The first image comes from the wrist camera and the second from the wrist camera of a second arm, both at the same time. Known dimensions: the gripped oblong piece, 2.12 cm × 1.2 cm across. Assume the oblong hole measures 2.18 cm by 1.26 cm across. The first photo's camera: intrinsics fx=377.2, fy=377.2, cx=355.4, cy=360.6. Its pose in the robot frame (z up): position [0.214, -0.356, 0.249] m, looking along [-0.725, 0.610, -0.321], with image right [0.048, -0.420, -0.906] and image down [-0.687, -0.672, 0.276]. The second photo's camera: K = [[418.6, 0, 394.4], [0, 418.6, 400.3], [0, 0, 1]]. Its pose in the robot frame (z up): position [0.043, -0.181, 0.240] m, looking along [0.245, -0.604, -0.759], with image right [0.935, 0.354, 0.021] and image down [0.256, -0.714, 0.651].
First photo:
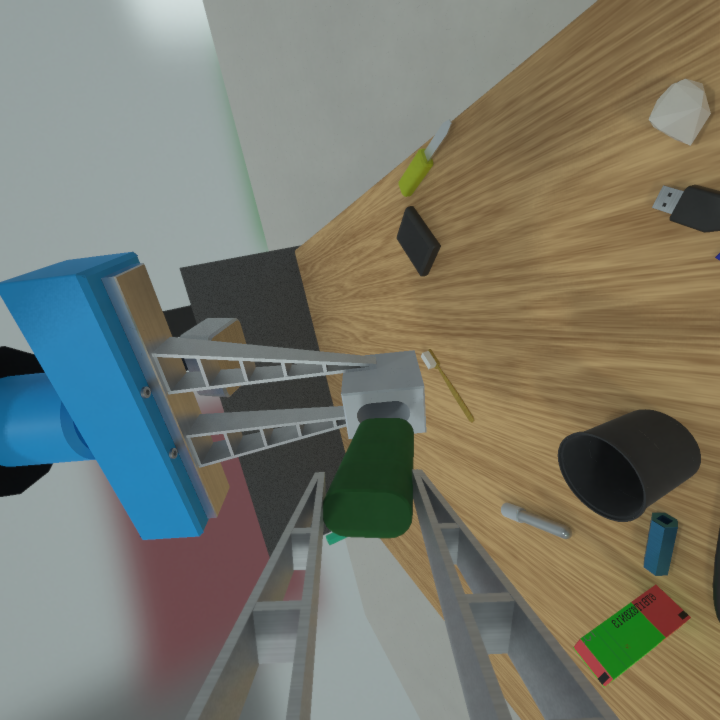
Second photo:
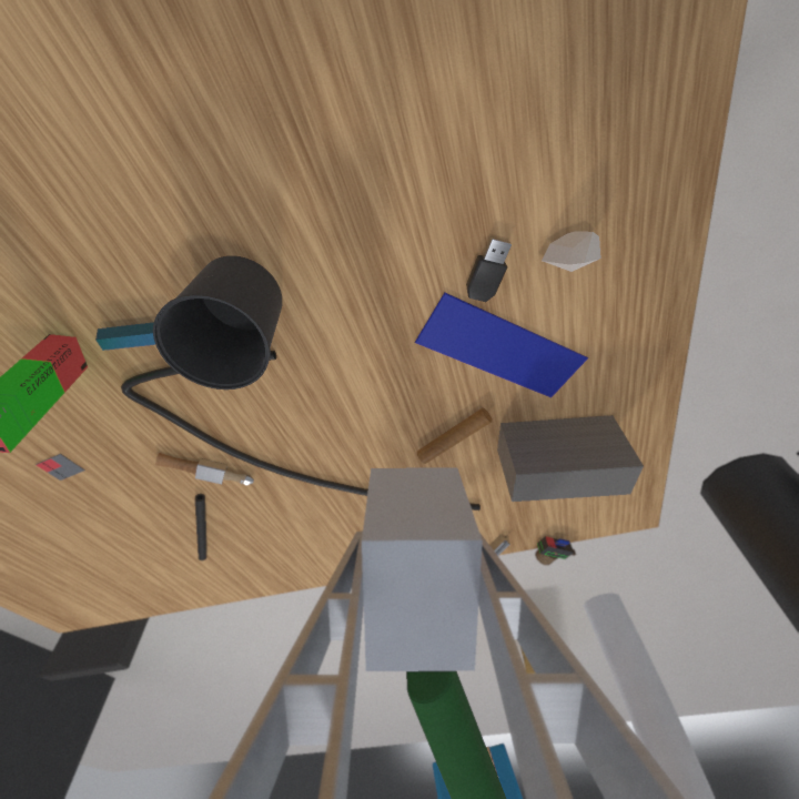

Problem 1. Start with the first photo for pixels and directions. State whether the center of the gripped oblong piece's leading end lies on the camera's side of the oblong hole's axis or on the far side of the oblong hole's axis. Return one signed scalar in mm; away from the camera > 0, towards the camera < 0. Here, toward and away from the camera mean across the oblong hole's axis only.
-3

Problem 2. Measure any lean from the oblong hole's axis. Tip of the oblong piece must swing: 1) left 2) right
1

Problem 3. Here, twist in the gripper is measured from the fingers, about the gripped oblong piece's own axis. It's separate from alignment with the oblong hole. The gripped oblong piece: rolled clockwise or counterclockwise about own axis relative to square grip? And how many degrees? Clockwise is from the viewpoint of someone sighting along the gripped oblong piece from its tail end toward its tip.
counterclockwise, 2.7°

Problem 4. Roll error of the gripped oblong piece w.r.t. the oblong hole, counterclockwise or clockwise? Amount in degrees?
clockwise, 1.6°

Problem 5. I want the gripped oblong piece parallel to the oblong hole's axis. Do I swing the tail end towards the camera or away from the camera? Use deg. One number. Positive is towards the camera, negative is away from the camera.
-19.9

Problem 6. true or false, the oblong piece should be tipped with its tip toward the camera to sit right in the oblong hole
true
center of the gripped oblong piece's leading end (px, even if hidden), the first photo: (385, 433)
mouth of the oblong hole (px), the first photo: (383, 414)
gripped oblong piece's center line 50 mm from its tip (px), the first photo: (368, 503)
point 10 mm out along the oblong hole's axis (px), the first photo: (384, 430)
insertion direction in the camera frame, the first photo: [0.01, -0.47, 0.88]
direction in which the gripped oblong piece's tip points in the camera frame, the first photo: [0.16, -0.15, 0.98]
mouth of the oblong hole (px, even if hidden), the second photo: (416, 616)
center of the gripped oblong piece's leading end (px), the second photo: (427, 665)
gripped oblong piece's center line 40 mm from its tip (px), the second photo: (475, 786)
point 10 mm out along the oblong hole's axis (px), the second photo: (416, 648)
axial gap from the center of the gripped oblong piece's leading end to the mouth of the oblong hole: 15 mm
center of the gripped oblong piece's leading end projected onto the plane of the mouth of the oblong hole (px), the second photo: (428, 616)
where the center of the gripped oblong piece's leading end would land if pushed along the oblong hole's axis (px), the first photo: (383, 409)

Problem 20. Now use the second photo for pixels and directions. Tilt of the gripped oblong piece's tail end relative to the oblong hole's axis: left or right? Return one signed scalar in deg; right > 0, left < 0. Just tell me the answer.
20.3

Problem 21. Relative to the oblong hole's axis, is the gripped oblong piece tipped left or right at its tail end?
right
